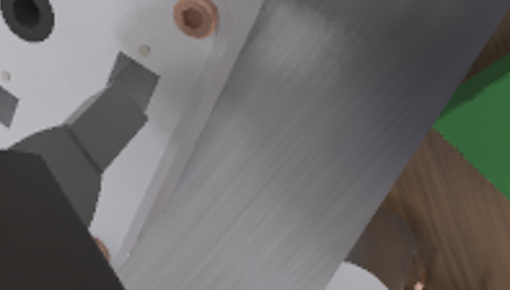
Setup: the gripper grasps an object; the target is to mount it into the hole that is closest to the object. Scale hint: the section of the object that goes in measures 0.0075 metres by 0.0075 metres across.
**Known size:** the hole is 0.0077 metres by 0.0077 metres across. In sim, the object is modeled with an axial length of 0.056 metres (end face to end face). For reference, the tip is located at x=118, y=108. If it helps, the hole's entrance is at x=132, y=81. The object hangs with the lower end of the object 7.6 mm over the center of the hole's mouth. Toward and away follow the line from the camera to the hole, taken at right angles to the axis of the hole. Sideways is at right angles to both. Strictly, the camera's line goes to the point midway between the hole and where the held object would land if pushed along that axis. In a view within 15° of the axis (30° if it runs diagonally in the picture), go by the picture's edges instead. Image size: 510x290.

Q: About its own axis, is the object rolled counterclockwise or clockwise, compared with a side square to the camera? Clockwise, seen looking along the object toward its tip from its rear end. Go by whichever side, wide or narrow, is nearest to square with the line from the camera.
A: clockwise

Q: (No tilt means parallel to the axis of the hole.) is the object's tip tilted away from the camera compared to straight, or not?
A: yes

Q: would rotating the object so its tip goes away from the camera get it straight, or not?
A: no

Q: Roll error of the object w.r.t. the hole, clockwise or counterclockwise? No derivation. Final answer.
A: clockwise

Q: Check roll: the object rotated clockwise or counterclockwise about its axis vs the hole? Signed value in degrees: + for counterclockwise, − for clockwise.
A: -26.5
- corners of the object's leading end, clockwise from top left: x=87, y=98, x=119, y=77, x=150, y=118, x=117, y=138
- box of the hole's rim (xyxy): [105, 50, 160, 111]
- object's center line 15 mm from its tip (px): x=73, y=155
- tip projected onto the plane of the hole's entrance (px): x=140, y=86
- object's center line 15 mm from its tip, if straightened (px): x=68, y=156
